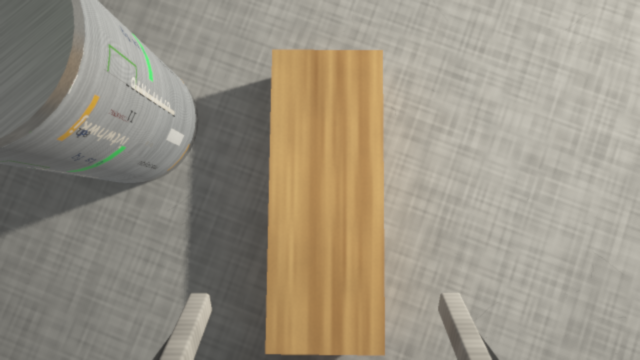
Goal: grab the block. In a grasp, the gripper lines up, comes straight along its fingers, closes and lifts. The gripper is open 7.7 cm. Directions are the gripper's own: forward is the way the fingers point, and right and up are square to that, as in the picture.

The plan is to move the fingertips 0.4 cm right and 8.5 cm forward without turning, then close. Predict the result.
It's held firmly, and lifts cleanly.
